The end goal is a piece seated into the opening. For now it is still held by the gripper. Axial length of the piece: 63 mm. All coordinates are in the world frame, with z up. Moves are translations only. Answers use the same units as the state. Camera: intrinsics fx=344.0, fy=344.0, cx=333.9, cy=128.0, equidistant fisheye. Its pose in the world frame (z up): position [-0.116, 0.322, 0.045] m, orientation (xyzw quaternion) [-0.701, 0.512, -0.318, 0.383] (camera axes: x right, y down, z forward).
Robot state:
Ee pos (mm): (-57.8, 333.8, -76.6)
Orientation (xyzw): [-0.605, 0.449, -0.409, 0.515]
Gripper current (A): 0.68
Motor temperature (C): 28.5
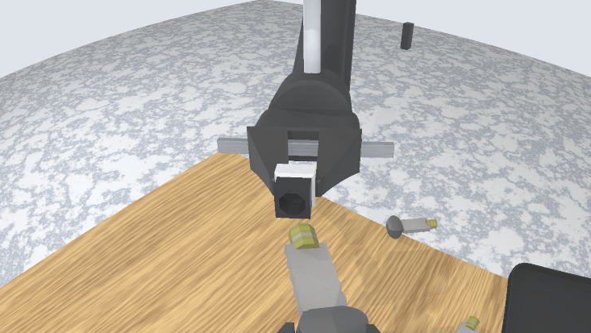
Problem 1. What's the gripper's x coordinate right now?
-57.8
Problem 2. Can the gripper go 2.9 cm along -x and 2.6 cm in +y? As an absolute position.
(-86.8, 359.8, -76.6)
